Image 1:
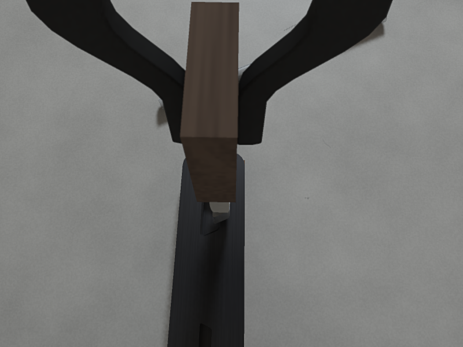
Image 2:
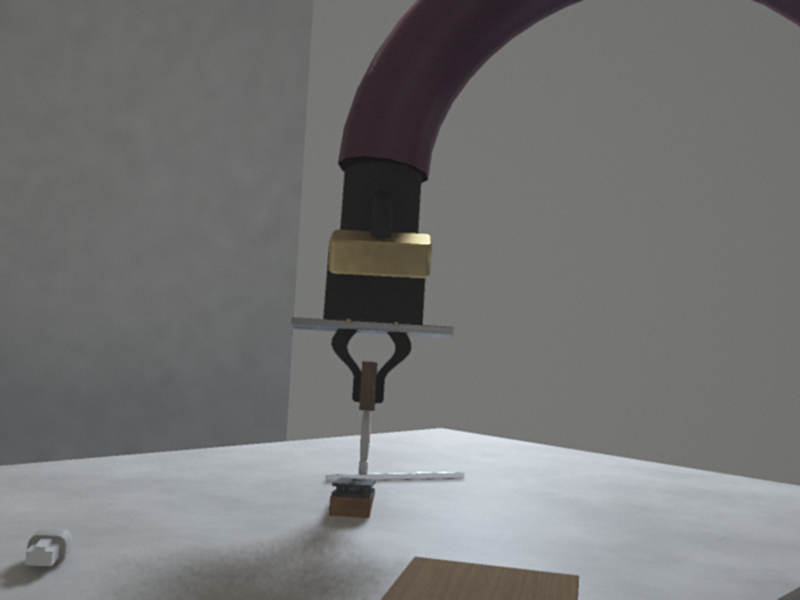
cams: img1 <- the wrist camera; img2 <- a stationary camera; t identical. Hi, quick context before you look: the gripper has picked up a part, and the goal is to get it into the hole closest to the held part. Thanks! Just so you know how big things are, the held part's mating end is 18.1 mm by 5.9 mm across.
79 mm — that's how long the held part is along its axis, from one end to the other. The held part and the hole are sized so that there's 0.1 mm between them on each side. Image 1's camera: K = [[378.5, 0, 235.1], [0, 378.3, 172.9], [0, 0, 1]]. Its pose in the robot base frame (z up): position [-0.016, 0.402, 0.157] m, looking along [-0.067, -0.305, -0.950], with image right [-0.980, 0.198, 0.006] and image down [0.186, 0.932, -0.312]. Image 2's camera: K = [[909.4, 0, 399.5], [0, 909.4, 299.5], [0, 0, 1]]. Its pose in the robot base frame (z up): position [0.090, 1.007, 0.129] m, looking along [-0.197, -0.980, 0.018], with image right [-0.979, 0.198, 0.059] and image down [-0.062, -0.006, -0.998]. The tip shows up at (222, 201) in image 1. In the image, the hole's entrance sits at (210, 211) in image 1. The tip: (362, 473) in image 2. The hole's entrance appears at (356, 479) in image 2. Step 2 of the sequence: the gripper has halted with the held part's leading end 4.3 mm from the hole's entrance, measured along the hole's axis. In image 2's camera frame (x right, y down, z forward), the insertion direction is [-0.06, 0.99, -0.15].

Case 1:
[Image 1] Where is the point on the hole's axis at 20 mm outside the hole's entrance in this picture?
(207, 191)
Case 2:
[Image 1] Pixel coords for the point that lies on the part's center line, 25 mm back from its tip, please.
(220, 175)
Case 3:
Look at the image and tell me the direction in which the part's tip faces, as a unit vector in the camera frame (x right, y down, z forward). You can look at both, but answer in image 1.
[-0.01, 0.40, 0.92]
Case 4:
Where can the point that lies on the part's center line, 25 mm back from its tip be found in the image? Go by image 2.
(365, 438)
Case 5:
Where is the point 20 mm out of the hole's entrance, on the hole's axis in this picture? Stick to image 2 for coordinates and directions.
(358, 451)
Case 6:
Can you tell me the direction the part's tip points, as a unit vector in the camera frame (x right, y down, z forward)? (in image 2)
[-0.06, 0.99, -0.11]
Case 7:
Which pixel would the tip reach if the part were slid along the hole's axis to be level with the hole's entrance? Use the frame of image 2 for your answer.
(362, 480)
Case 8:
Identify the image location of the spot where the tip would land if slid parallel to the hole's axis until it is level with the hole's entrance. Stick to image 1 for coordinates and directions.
(222, 205)
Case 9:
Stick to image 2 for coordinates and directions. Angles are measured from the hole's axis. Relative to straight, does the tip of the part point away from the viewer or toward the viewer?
away
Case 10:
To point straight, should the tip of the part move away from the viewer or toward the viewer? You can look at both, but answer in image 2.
toward
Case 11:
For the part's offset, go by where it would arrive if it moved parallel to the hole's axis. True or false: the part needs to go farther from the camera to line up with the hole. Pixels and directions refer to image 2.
False
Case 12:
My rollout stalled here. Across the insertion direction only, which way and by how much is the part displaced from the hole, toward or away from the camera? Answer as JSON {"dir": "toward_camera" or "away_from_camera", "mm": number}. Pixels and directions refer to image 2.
{"dir": "away_from_camera", "mm": 2.5}
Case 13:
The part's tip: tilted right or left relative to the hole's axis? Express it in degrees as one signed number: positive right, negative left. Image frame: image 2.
0
